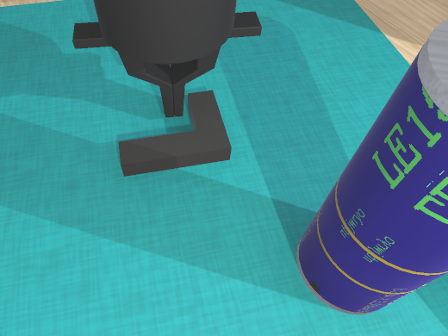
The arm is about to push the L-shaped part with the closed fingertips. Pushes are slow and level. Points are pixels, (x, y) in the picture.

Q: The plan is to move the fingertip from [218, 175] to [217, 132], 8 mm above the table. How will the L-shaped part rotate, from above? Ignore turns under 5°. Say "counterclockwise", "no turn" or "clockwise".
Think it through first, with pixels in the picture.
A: In the picture, it goes mostly up.
The center of mass is at [185, 138].
The push's line passes right of the center of mass.
Pushing up, right of the center of mass, turns it counterclockwise.
Answer: counterclockwise
